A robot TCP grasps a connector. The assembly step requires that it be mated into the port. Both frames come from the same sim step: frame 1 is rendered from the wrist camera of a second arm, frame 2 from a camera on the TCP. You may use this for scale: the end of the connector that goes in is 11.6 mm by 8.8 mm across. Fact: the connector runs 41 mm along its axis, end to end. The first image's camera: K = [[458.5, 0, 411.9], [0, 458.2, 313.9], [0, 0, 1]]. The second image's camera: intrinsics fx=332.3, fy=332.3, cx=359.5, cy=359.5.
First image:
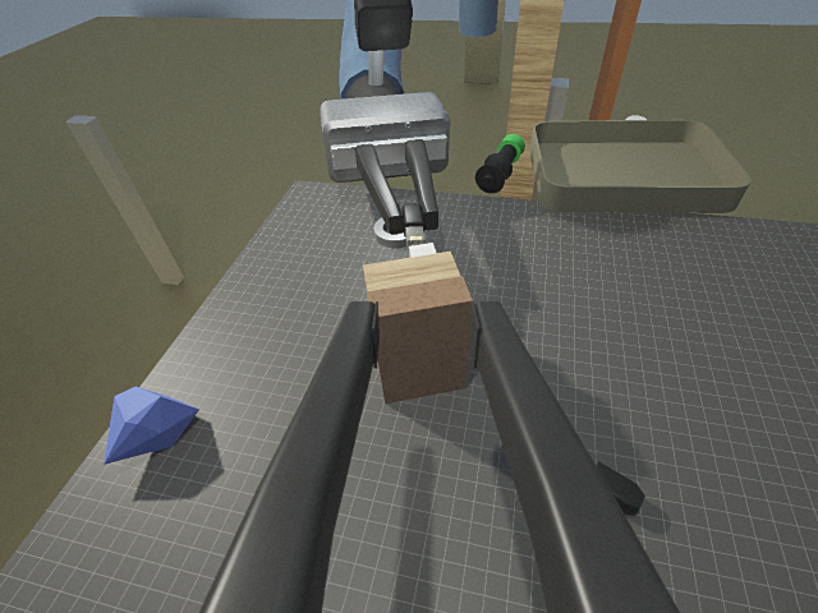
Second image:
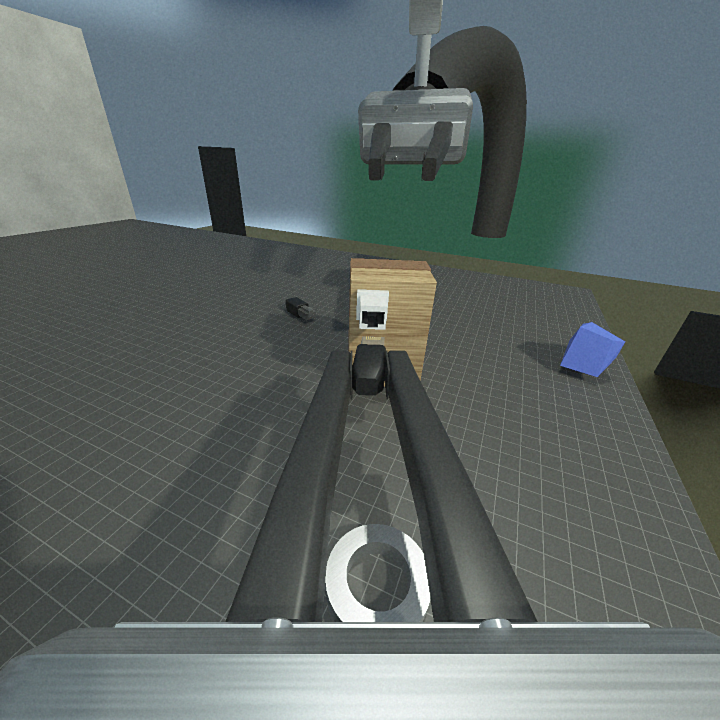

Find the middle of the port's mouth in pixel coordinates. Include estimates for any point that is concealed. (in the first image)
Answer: [421, 253]
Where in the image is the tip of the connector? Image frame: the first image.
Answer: [416, 244]
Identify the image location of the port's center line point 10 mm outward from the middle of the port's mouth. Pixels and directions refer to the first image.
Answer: [418, 244]
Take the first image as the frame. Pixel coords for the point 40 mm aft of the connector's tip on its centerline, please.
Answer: [411, 209]
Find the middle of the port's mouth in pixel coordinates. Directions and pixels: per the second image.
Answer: [373, 317]
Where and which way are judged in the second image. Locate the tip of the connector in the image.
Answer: [373, 342]
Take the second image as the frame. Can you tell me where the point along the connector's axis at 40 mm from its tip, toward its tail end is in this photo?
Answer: [367, 385]
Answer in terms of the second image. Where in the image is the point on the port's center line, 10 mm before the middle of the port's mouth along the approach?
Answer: [373, 325]
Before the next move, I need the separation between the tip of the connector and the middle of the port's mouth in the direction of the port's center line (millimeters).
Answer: 18.0 mm
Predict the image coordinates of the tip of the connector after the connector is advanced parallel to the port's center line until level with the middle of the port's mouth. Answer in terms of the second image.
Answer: [372, 327]
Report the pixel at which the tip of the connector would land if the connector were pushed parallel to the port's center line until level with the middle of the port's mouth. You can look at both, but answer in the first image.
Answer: [421, 260]
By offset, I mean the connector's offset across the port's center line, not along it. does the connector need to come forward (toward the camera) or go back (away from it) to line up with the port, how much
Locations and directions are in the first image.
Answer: forward, 5.8 mm
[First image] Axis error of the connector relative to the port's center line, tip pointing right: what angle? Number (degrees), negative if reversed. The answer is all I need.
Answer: -6.0
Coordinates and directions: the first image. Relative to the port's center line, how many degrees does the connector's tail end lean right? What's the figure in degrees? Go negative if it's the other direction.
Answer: +6.0
